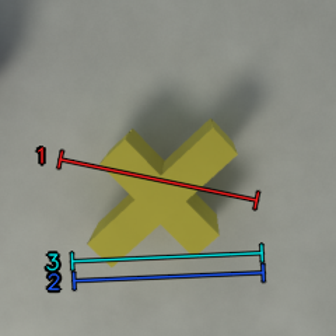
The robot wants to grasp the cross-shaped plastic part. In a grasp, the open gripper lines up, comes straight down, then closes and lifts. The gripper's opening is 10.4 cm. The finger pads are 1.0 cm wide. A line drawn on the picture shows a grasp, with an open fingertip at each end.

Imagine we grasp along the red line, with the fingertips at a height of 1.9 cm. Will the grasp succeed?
Yes.
